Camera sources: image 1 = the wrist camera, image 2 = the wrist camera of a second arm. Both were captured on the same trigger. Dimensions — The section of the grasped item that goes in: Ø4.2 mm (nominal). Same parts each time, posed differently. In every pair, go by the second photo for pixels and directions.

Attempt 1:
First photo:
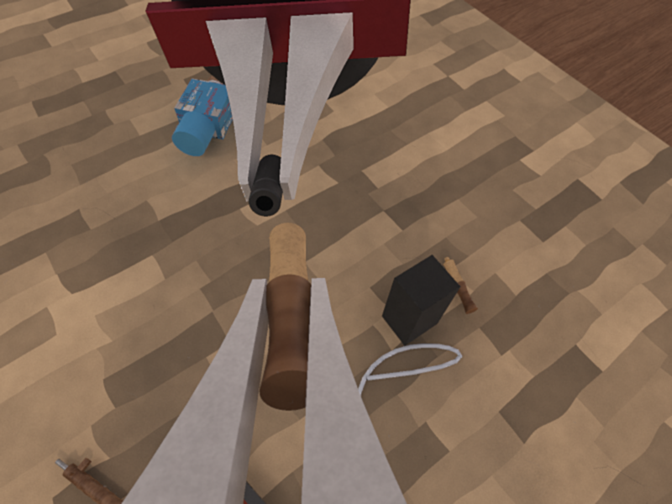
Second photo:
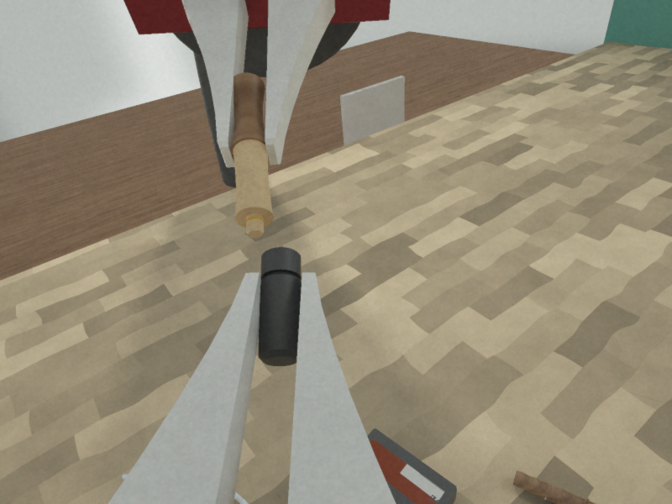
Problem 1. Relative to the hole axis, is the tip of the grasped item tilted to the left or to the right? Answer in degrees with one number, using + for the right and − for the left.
+5
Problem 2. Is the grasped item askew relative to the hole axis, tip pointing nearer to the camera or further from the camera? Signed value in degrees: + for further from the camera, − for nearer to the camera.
-1

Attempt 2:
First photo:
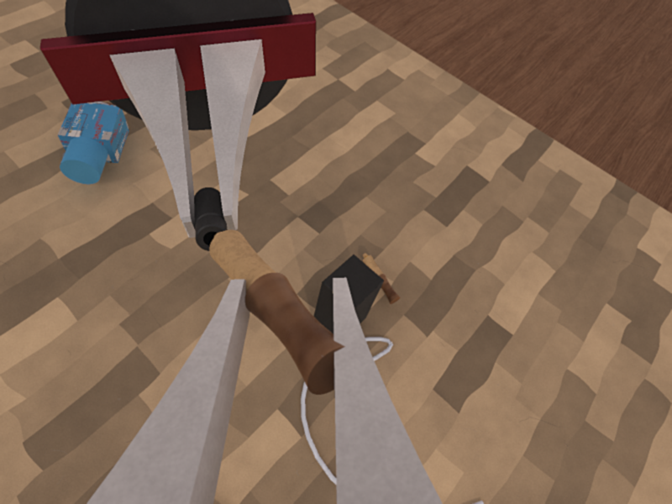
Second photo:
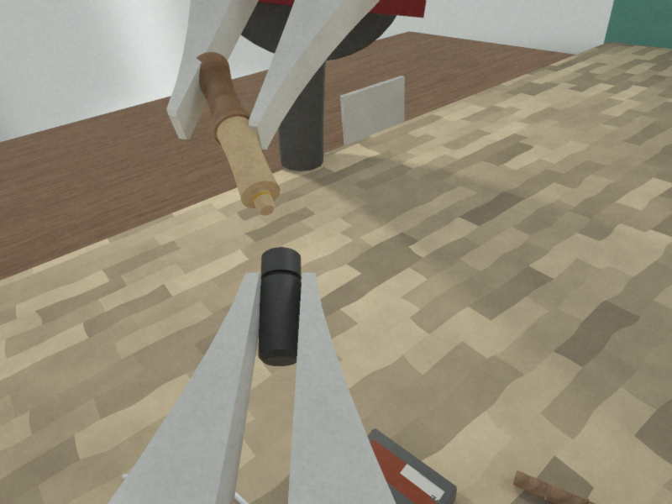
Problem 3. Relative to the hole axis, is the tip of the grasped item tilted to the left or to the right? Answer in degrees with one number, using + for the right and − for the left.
+19
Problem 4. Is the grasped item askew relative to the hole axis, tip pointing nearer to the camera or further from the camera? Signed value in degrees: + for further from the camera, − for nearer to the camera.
-3

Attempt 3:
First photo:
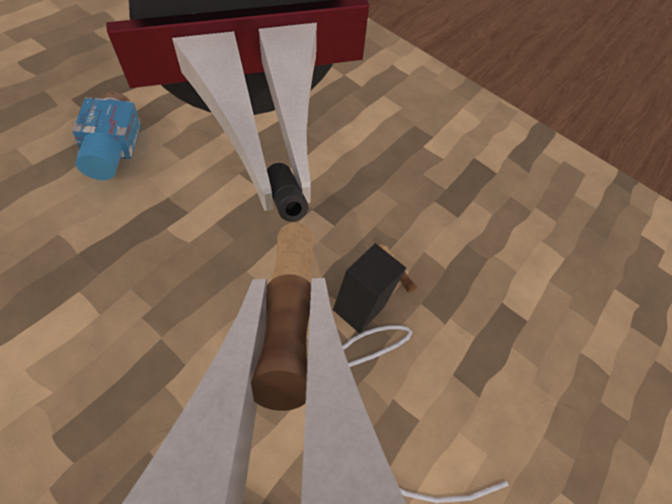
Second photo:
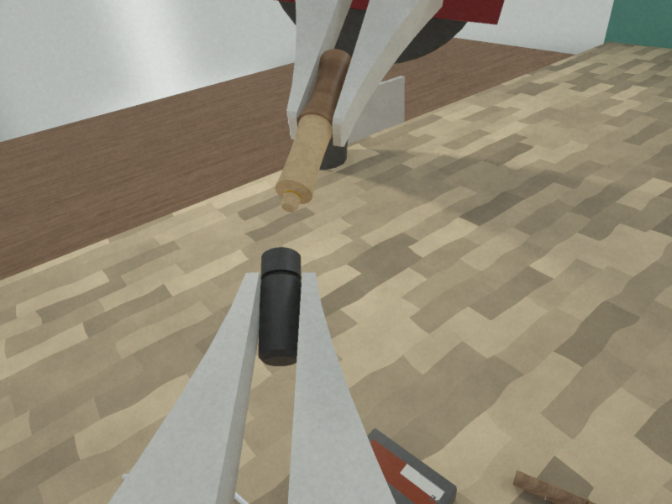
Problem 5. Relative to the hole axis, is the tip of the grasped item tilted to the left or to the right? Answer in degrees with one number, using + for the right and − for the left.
-16
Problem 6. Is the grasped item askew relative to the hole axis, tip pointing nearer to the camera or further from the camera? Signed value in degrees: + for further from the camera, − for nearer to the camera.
+2
